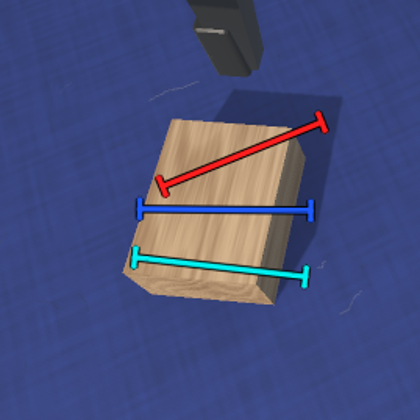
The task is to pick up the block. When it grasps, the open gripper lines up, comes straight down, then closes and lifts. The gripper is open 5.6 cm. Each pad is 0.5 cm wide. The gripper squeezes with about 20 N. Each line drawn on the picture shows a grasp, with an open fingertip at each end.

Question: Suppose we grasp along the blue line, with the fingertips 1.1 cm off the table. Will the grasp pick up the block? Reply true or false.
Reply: true
